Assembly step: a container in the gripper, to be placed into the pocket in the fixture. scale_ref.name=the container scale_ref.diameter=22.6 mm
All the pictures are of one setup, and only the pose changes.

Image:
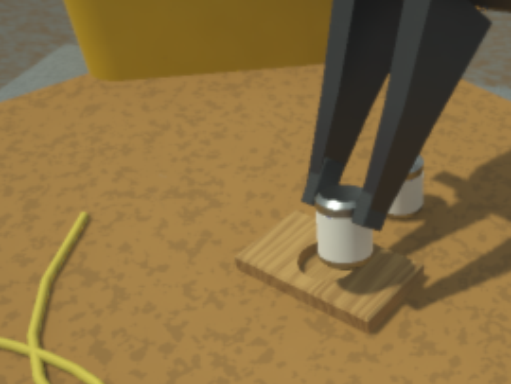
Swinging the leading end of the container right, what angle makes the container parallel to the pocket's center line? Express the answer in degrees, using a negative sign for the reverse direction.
3
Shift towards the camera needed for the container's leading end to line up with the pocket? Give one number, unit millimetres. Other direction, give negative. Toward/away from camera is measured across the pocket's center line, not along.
-13.6

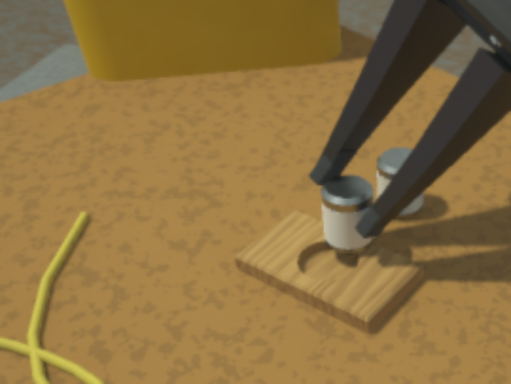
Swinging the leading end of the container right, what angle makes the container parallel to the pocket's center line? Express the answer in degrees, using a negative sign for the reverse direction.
1
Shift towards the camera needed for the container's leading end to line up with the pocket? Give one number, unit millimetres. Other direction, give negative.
10.8

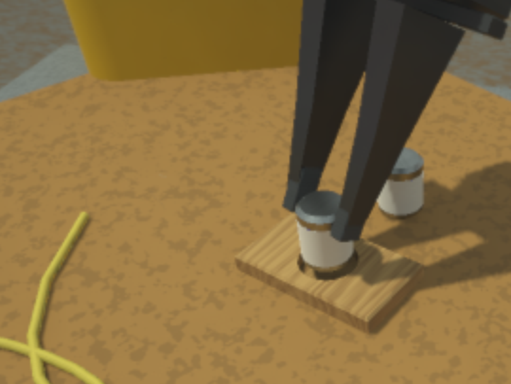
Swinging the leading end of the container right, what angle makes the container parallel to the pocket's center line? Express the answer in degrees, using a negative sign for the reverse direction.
0
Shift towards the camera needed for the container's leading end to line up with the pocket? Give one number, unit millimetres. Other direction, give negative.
0.0

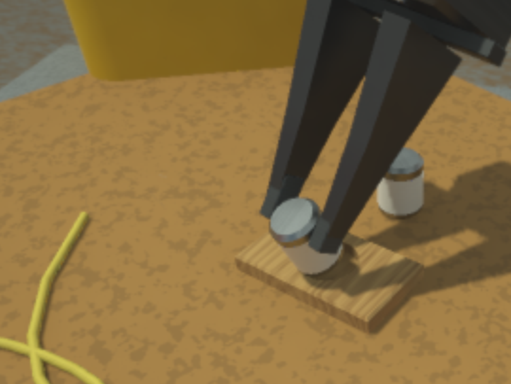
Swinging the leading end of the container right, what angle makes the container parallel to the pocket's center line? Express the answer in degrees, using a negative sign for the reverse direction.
-20
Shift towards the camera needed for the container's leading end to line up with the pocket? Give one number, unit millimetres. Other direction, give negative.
-2.4

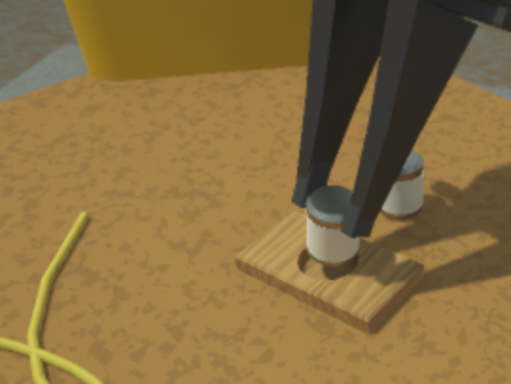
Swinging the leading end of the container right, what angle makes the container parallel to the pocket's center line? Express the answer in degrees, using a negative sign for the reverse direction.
5
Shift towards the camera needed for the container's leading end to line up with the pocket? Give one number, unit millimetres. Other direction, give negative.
1.5

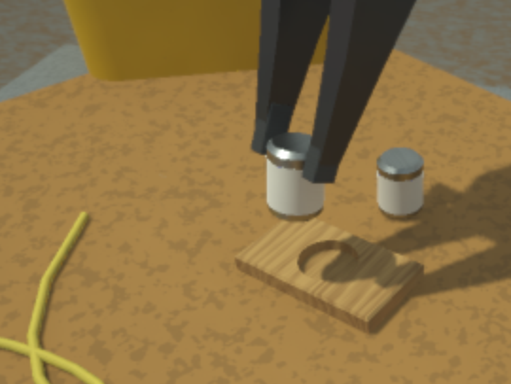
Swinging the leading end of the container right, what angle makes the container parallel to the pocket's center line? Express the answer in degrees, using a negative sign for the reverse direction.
8
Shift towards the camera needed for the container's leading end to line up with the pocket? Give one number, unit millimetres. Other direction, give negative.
-3.1
